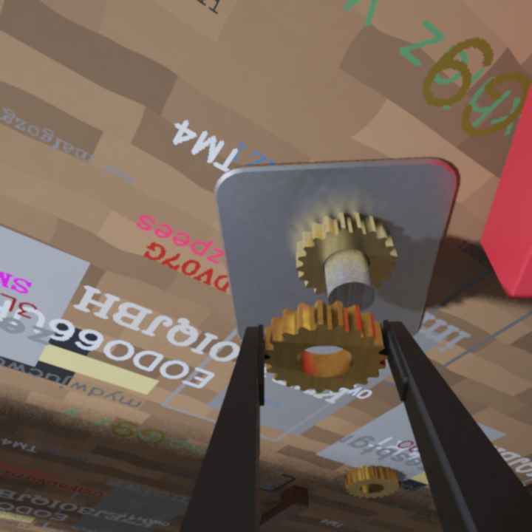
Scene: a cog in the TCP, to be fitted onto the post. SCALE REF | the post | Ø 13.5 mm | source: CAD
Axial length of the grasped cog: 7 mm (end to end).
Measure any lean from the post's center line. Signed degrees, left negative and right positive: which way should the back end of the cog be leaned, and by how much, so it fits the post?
+2°
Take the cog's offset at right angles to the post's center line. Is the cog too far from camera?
No
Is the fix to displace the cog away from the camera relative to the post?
Yes
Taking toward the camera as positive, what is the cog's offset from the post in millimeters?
4.1 mm
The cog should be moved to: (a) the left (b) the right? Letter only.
b
